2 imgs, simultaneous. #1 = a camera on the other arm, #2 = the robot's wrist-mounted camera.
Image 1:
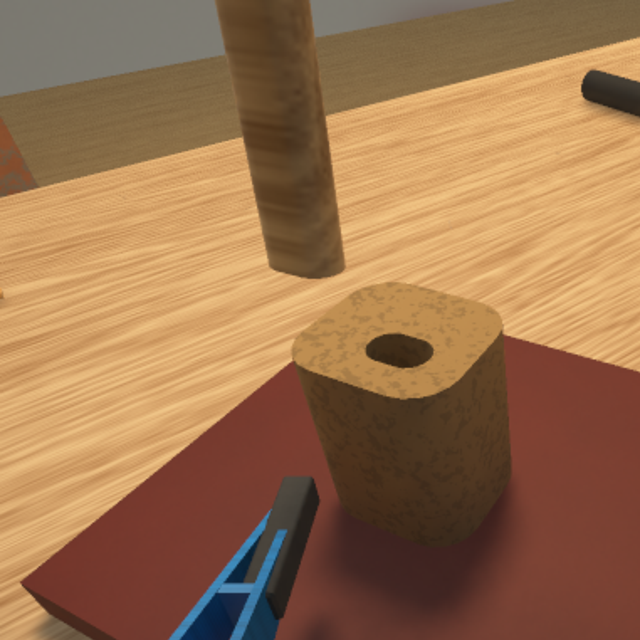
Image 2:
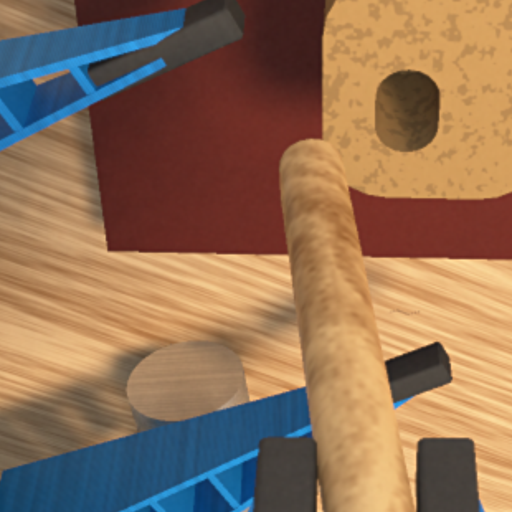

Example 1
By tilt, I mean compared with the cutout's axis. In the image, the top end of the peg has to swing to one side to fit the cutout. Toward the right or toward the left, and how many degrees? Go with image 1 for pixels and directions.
Toward the left, 5°
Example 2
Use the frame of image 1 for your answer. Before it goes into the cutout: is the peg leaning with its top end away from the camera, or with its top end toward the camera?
away
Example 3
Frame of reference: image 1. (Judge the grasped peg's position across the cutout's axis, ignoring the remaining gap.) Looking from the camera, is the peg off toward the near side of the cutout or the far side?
Near side
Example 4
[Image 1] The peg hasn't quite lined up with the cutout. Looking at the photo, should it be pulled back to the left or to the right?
It should be pulled back to the right.
